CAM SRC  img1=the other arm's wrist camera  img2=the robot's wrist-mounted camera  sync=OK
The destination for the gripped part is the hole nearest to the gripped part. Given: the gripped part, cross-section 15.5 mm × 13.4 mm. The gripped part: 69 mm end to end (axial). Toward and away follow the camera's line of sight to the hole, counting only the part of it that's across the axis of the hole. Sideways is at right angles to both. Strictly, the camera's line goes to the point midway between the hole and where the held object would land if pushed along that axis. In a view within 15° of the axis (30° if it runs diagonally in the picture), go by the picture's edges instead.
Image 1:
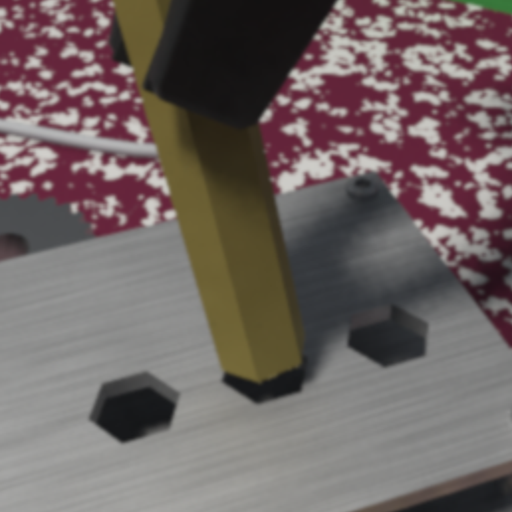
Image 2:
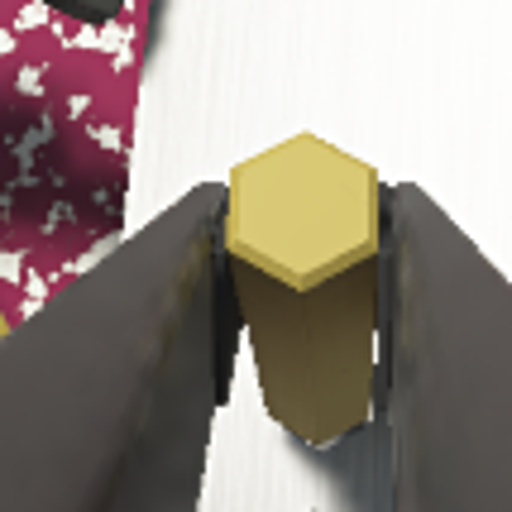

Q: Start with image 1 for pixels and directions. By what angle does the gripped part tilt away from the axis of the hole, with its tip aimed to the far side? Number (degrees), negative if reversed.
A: -10
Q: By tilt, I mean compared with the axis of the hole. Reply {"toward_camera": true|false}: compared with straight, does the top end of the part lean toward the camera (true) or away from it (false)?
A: {"toward_camera": false}
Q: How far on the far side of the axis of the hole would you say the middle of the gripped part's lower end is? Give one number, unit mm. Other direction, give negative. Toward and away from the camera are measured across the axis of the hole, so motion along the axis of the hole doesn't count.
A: 0.1
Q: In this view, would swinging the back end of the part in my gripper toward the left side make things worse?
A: Yes
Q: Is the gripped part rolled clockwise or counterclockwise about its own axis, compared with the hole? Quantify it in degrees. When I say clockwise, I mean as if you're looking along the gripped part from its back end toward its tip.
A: 4° counterclockwise
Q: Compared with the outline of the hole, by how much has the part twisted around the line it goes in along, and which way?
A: Anticlockwise, 4°.
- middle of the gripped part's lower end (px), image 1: [264, 356]
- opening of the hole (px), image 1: [265, 369]
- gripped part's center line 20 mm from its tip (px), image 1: [239, 257]
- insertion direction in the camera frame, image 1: [0.03, 0.67, 0.74]
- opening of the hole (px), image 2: [323, 392]
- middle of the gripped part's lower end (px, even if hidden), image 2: [318, 389]
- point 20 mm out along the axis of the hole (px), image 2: [282, 370]
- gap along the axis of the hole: 3.1 mm
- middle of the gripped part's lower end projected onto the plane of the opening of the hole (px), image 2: [324, 392]
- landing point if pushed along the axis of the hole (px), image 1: [265, 368]
